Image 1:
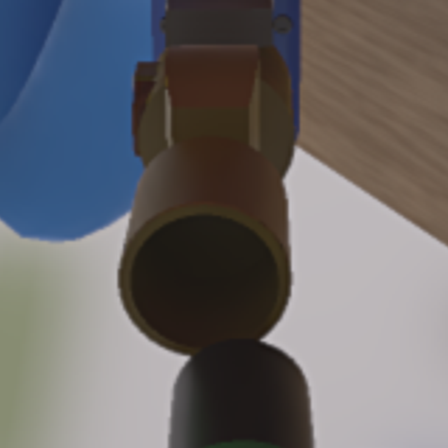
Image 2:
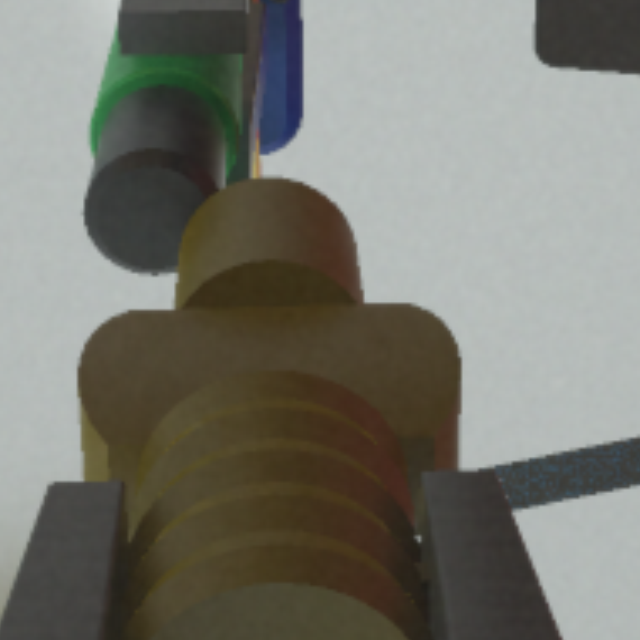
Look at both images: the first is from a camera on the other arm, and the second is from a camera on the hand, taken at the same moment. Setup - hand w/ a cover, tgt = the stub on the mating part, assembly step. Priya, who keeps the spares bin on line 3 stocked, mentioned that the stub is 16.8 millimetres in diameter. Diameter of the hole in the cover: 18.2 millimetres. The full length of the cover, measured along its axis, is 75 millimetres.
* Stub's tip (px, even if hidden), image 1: [240, 392]
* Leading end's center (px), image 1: [204, 282]
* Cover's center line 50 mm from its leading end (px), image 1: [217, 135]
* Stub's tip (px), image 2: [152, 218]
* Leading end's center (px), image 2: [268, 257]
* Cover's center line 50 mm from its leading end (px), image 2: [273, 509]
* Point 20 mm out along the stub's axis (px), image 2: [140, 300]
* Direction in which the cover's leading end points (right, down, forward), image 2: [-0.05, -0.31, 0.95]
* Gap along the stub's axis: 2.5 mm
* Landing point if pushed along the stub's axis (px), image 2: [268, 248]
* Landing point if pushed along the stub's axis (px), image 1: [204, 292]
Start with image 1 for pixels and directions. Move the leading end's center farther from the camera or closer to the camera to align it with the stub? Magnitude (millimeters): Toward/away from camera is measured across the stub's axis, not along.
Farther, 13.6 mm
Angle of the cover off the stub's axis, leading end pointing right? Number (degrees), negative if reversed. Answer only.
-1
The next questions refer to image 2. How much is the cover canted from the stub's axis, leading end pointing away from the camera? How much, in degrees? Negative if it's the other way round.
+1
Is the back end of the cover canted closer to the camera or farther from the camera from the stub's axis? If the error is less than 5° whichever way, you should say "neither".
neither
